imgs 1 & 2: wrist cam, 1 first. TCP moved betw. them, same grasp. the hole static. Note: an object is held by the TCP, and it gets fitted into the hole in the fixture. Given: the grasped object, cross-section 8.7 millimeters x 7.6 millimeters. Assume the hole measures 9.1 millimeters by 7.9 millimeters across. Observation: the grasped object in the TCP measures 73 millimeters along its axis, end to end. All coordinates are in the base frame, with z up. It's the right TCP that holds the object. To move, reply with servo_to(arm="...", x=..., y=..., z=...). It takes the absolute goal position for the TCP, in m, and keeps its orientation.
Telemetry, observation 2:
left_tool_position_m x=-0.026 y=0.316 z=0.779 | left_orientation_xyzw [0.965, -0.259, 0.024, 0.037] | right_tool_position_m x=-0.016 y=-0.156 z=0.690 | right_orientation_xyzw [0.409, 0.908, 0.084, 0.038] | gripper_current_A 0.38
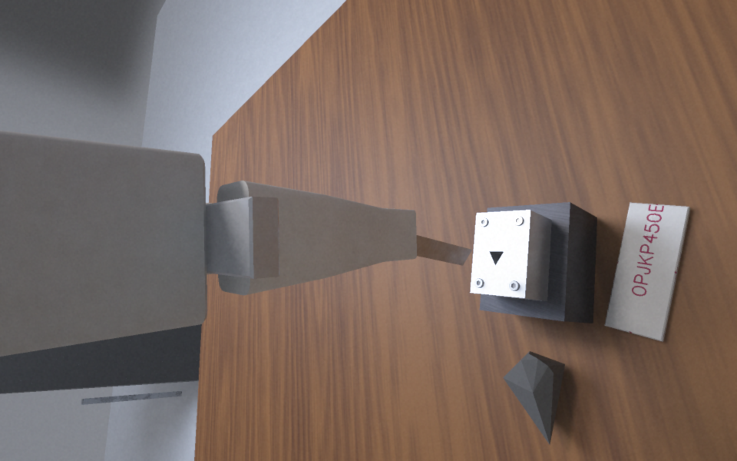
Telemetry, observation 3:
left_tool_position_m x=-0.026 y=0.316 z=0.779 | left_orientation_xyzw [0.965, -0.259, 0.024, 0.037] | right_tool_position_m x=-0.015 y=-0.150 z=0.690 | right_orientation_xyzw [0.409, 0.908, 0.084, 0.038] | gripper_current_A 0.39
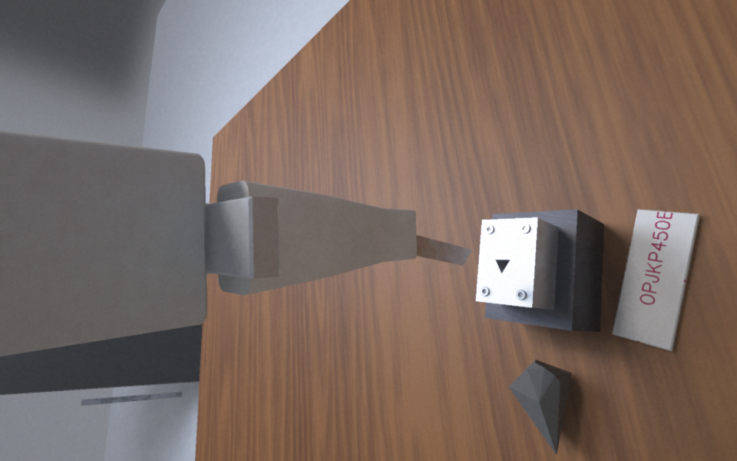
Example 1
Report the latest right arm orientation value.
[0.409, 0.908, 0.084, 0.038]
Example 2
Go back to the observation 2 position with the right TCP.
servo_to(arm="right", x=-0.016, y=-0.156, z=0.690)
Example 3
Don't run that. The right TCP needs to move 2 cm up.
servo_to(arm="right", x=-0.015, y=-0.150, z=0.710)
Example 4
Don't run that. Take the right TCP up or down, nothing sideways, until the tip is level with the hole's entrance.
servo_to(arm="right", x=-0.015, y=-0.150, z=0.655)
